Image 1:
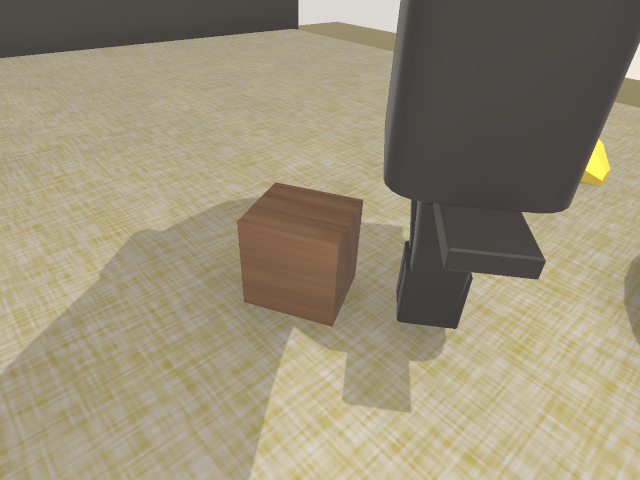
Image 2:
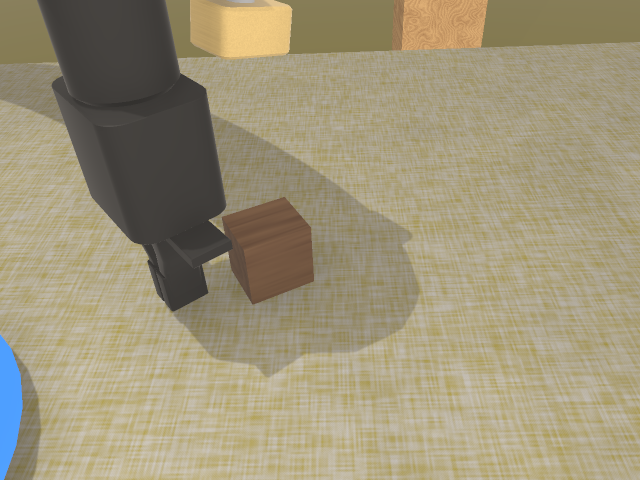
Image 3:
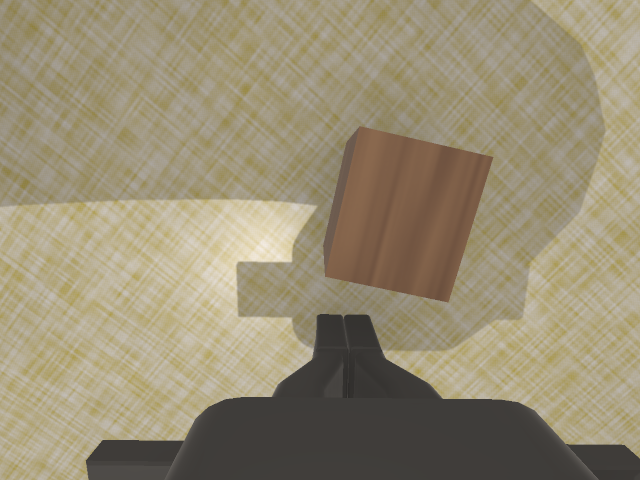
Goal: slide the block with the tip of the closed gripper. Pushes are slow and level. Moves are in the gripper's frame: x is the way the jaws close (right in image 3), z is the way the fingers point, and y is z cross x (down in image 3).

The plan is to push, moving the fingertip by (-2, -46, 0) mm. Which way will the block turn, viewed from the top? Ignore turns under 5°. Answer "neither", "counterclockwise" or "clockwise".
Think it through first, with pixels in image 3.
The push goes from (342, 341) to (341, 224).
In image 3, it goes mostly up.
The center of mass is at (389, 210). Projected to the push's height, it's at (383, 207).
The push's line passes left of the center of mass.
Pushing up, left of the center of mass, turns it clockwise.
Answer: clockwise

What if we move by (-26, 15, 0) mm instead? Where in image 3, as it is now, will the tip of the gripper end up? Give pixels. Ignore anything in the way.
(276, 376)
